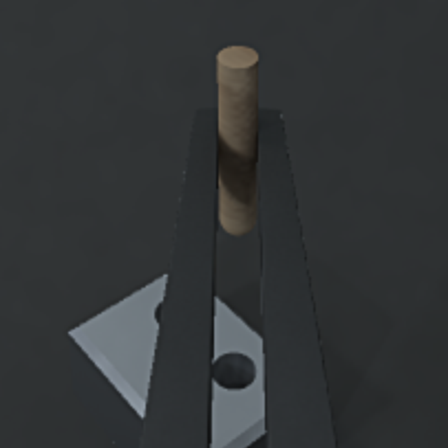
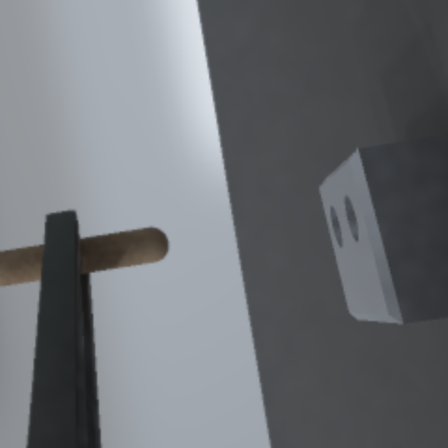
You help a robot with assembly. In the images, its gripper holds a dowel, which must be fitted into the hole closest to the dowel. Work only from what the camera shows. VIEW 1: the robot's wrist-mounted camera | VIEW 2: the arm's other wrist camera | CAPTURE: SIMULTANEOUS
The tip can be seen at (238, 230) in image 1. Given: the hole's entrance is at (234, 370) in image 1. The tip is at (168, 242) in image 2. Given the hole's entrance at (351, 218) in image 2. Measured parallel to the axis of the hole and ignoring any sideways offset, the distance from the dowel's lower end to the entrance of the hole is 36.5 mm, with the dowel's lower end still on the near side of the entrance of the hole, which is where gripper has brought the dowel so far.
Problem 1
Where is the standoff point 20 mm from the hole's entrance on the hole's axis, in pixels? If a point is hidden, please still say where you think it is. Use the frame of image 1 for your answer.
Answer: (233, 297)

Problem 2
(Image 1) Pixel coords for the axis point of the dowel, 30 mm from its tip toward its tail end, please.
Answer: (238, 99)

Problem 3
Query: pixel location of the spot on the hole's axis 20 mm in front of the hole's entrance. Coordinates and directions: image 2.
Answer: (250, 234)

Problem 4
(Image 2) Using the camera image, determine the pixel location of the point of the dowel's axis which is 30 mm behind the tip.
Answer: (25, 264)

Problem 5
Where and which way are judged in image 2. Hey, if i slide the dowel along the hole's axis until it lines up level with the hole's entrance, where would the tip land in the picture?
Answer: (350, 213)

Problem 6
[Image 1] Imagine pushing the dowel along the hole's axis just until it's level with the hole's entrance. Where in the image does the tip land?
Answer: (238, 368)

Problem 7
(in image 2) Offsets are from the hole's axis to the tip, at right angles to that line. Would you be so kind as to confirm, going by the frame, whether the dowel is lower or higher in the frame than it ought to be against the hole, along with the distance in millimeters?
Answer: Higher, 1.0 mm

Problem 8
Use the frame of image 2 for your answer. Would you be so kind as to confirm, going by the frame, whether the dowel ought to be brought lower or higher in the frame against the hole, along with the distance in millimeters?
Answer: Lower, 1.0 mm

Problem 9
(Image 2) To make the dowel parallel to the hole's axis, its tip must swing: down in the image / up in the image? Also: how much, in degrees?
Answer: 0°

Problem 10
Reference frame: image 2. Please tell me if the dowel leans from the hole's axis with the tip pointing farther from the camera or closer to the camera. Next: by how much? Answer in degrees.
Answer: 0°
